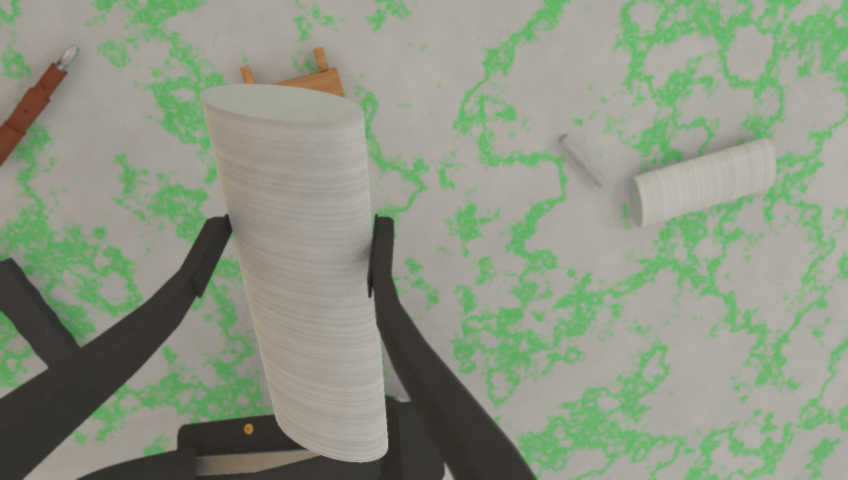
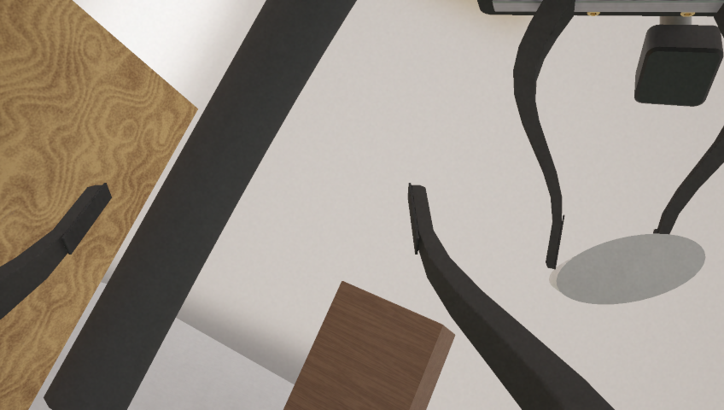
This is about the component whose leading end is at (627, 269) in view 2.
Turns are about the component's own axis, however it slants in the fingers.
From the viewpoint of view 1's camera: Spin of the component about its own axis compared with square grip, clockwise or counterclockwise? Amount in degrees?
Clockwise, 26°
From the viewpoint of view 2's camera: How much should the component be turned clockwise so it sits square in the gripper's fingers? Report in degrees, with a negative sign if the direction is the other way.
+26
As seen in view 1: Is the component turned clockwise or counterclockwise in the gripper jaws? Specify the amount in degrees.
Clockwise, 26°
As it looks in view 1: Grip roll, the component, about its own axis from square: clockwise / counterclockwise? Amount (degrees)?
Clockwise, 26°
